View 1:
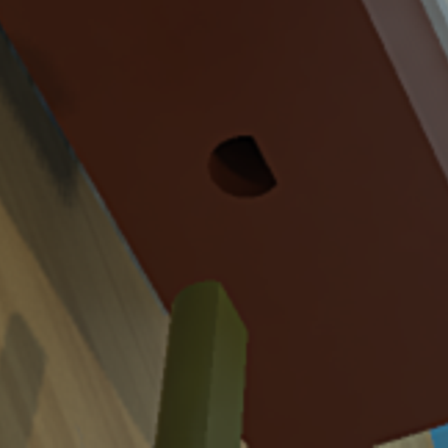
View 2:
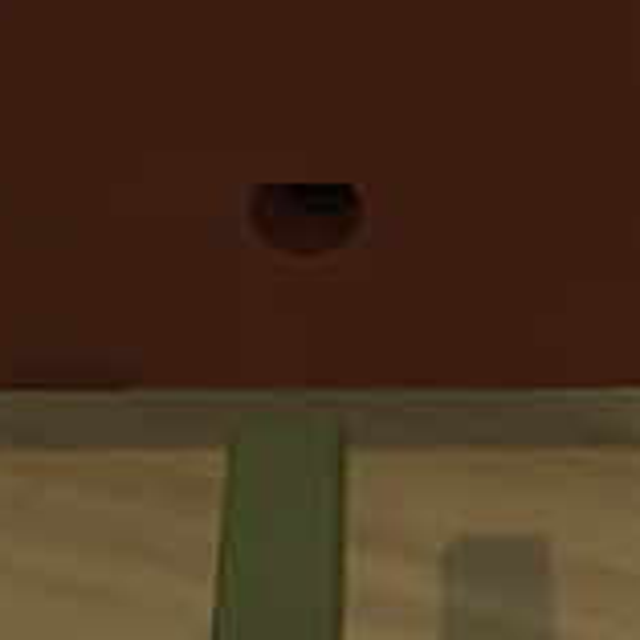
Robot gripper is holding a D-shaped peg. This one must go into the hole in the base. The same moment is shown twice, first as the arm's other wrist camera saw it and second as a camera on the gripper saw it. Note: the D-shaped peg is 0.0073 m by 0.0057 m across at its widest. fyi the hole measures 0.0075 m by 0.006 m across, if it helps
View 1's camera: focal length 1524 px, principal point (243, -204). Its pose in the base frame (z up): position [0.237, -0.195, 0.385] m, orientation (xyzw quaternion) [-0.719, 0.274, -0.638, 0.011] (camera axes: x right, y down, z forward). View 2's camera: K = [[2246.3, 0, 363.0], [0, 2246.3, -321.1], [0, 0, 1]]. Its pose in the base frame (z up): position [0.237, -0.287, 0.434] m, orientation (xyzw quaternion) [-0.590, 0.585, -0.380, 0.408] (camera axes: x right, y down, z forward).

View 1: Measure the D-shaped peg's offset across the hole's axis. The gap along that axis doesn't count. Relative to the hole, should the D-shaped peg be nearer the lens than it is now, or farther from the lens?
Nearer

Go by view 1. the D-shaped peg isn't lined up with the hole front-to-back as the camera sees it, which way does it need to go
forward, toward the camera

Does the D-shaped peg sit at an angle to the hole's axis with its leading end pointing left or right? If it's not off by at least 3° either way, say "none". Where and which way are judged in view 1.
none

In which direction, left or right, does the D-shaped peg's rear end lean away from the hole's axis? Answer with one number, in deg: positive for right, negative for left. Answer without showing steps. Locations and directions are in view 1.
-1

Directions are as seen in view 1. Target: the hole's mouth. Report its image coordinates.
(245, 167)

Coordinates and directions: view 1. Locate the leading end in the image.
(212, 313)

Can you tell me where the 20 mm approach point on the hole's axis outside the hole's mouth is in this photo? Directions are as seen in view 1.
(237, 305)

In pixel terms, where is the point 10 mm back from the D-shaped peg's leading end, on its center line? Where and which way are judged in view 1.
(204, 400)

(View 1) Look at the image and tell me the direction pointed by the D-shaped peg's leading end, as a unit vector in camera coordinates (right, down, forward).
[0.05, -0.40, 0.91]

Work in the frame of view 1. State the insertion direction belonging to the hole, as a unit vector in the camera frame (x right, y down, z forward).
[0.04, -0.38, 0.92]

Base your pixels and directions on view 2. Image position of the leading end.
(288, 445)

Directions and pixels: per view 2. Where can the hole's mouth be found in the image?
(305, 210)

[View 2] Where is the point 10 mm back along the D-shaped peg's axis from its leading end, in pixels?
(281, 572)

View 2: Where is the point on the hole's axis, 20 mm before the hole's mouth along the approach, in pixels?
(287, 412)

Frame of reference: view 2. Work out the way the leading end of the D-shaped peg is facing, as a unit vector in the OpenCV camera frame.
[0.01, -0.40, 0.92]

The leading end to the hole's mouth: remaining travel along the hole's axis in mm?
20.1 mm

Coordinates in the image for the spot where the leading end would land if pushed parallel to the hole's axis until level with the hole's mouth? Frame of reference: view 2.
(305, 240)

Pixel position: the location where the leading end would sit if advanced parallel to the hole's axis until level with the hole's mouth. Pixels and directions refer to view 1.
(223, 174)

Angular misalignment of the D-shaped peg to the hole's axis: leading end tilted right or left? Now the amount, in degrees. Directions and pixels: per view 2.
1° left

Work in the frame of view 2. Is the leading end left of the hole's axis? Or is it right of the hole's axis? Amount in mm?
0.2 mm right
